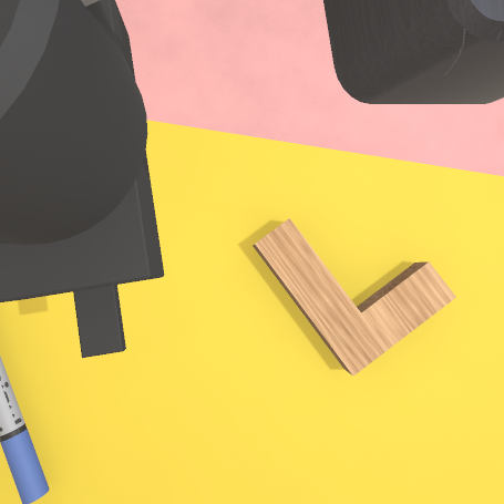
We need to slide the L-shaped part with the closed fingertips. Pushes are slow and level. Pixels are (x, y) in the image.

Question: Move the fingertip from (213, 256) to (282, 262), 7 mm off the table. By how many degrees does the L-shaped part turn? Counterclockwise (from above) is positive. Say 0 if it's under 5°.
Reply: -14
